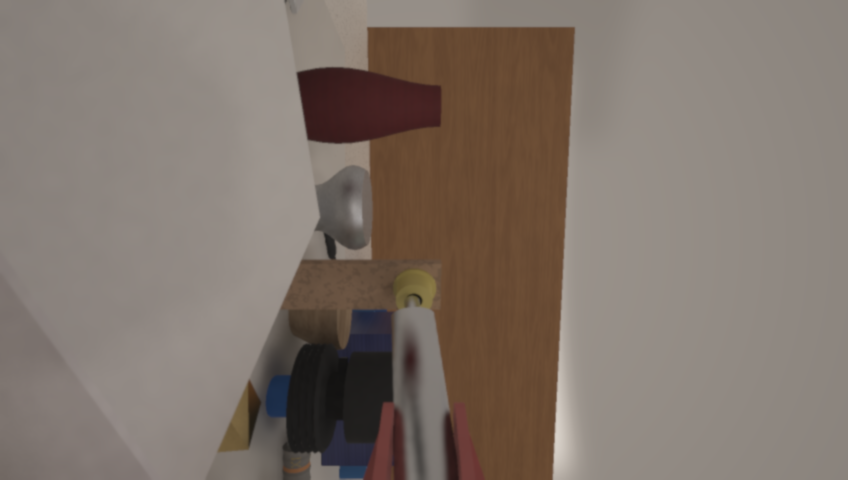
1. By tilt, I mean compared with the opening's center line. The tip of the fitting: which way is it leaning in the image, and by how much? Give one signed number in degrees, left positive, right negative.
5°

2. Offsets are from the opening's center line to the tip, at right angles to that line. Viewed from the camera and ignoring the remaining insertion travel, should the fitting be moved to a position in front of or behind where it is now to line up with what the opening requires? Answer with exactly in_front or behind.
behind

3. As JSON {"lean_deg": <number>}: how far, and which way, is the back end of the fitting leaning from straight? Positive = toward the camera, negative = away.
{"lean_deg": -5}

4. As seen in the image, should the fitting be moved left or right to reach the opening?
Right
